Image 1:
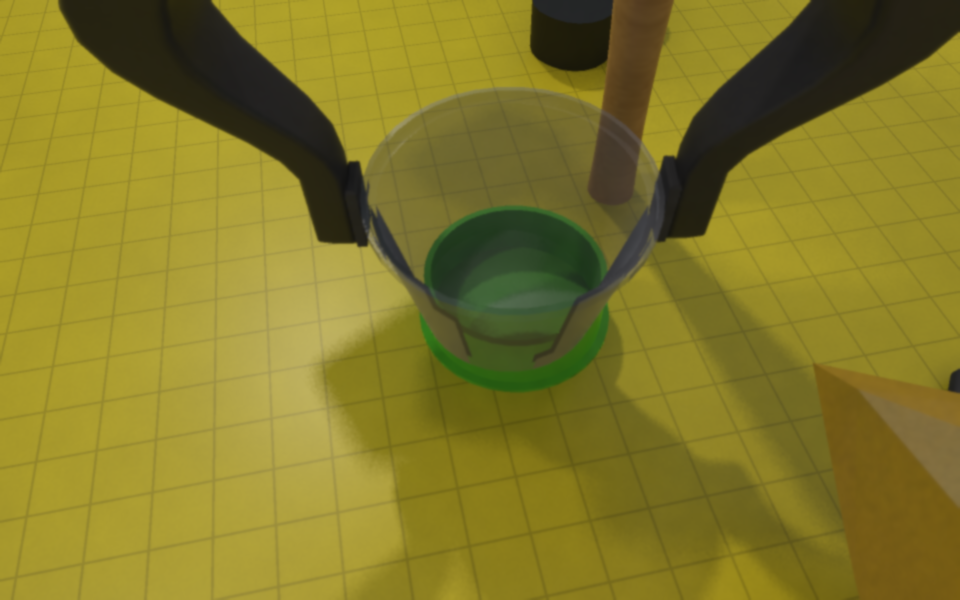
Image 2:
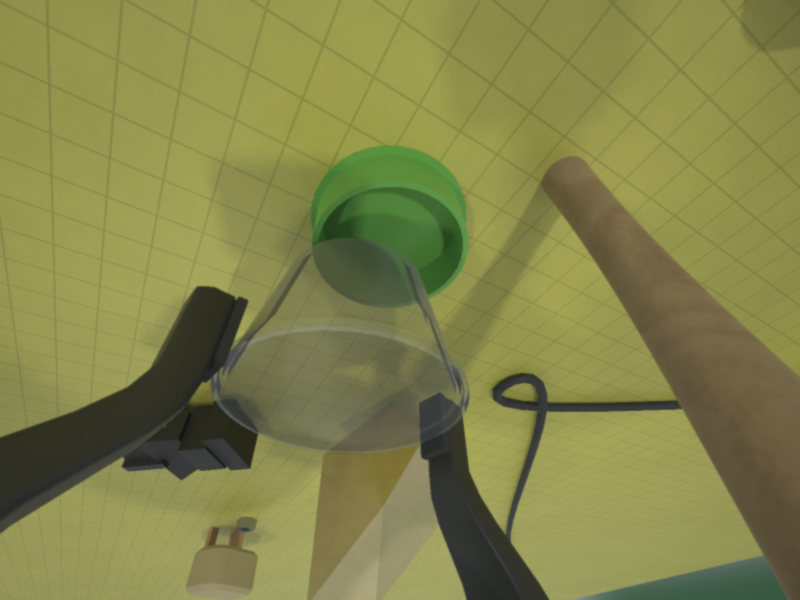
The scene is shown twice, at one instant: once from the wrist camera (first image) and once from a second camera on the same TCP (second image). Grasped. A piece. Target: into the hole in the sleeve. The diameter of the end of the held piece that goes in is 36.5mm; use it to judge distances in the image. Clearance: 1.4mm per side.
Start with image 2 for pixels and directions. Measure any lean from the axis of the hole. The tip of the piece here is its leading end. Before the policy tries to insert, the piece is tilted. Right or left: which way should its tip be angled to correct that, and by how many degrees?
Left, 3 degrees
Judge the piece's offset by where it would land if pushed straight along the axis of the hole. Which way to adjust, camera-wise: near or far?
Near.
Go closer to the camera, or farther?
Closer.
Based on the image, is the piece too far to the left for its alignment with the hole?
Yes
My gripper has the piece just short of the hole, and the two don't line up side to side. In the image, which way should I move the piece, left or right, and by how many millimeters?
Right, 10 mm
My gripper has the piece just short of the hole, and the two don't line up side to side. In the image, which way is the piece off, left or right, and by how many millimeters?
Left, 10 mm
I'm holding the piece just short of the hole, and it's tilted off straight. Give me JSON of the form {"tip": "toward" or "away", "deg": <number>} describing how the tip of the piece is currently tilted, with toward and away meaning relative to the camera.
{"tip": "toward", "deg": 3}
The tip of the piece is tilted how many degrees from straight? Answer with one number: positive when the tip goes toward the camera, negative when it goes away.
+3°
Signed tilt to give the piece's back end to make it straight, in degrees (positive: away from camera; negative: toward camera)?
-3°
